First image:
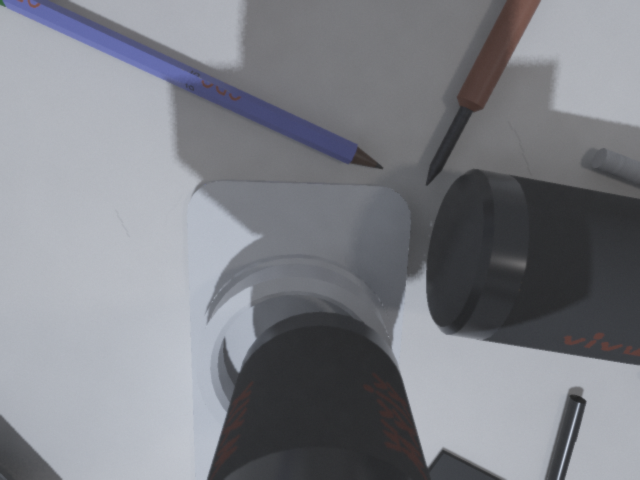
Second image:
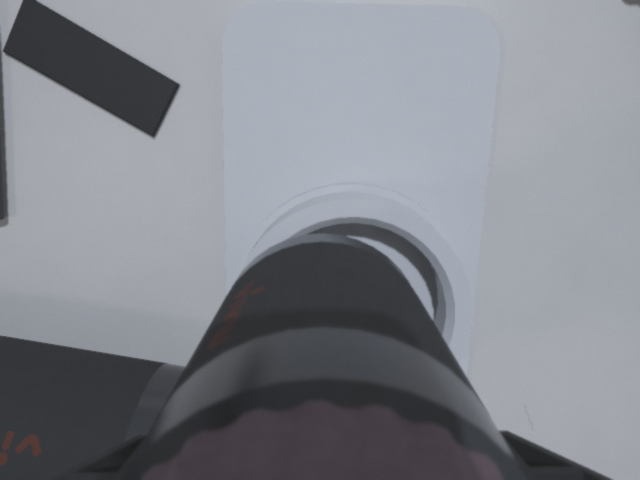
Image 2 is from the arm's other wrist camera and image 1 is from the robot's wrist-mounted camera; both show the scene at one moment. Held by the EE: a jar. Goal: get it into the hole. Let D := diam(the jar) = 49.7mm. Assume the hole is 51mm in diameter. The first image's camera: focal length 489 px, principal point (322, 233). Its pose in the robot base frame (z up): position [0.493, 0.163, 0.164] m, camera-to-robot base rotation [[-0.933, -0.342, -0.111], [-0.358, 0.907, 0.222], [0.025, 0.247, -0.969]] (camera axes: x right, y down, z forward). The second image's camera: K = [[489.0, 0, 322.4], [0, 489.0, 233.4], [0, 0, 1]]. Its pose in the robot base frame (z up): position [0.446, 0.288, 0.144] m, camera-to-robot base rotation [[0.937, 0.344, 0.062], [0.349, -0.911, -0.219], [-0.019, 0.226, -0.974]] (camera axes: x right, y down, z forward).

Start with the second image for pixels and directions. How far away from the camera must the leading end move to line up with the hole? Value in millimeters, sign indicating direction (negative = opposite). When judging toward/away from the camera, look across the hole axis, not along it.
0.4
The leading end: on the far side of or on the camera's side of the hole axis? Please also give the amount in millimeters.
0.4 mm to the camera's side
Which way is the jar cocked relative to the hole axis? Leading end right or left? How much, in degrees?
1° left
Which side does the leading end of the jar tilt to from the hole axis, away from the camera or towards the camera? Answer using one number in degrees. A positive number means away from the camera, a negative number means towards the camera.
1
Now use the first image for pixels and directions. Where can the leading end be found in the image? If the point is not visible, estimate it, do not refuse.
(320, 382)
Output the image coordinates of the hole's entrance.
(295, 370)
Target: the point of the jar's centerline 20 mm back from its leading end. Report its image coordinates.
(319, 424)
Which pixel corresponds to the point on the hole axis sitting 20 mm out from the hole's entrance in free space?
(293, 407)
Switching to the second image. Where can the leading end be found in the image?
(321, 327)
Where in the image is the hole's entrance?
(351, 318)
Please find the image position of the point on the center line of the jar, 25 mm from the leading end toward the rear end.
(322, 376)
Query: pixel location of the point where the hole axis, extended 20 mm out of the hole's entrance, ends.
(355, 352)
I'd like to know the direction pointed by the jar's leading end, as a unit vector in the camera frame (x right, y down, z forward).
[-0.01, -0.20, 0.98]
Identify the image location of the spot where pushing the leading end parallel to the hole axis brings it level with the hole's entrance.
(322, 317)
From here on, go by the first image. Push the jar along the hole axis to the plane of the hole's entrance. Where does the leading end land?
(319, 371)
